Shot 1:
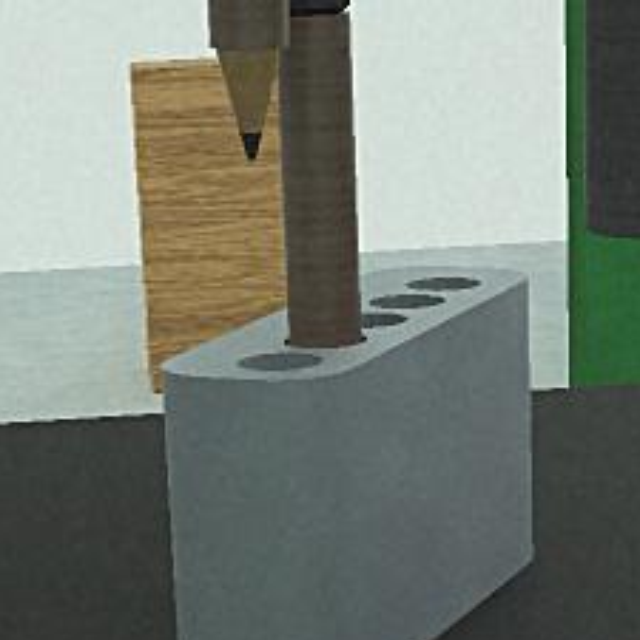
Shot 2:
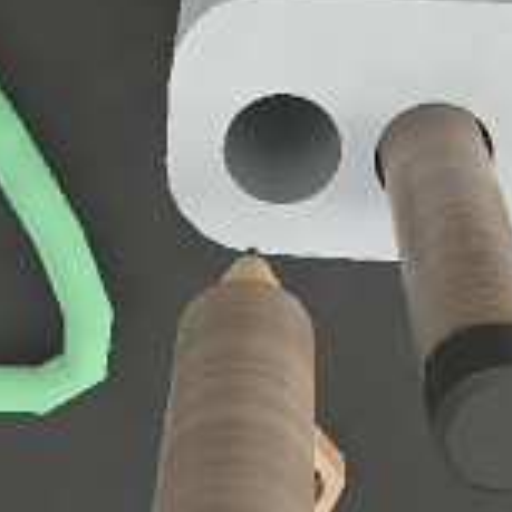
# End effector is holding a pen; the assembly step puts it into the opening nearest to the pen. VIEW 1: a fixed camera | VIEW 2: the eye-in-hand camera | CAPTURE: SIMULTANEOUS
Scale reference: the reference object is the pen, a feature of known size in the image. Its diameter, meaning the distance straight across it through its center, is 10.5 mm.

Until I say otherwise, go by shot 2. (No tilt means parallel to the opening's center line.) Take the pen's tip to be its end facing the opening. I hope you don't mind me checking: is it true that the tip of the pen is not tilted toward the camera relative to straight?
No

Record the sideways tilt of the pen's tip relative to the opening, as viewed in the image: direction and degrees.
Right, 2°

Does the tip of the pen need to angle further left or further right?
Further left

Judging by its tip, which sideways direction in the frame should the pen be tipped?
Left

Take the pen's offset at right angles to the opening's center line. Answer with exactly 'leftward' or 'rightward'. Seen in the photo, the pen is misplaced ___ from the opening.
leftward

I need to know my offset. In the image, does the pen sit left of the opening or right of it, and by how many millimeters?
Left of it, 2.9 mm

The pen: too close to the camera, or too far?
Too close

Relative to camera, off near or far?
Near

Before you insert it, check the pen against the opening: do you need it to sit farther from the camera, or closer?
Farther
